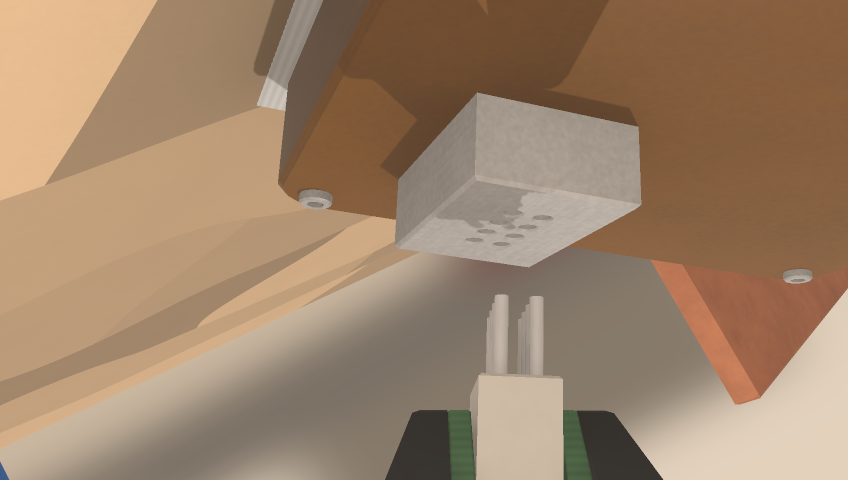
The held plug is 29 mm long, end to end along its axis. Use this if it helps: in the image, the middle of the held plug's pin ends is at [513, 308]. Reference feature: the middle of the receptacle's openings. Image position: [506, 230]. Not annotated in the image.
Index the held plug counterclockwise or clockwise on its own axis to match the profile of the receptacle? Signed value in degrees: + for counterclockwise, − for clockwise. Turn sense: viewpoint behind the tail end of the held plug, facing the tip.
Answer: -19
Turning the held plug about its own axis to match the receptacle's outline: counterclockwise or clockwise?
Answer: clockwise
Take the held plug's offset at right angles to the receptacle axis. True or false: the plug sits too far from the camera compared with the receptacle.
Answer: False
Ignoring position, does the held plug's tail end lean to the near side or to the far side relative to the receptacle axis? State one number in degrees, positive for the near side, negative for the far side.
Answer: 0
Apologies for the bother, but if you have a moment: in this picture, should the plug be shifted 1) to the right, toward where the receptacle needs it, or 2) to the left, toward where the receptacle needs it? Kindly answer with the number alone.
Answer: 2
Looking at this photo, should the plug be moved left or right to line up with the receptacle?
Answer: It should be moved left.
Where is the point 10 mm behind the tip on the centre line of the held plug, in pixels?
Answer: [512, 403]
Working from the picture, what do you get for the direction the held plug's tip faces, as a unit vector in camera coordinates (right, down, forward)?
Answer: [0.04, -0.95, 0.30]
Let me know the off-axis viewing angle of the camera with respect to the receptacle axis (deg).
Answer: 72
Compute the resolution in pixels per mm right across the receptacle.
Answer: 9.0
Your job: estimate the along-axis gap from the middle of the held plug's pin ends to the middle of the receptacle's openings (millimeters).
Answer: 9.4
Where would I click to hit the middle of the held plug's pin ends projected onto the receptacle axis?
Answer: [505, 312]
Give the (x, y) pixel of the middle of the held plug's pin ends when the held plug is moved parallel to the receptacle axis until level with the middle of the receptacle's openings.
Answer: [514, 225]
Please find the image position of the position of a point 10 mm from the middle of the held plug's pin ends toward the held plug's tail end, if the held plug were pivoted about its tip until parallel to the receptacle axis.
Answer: [512, 403]
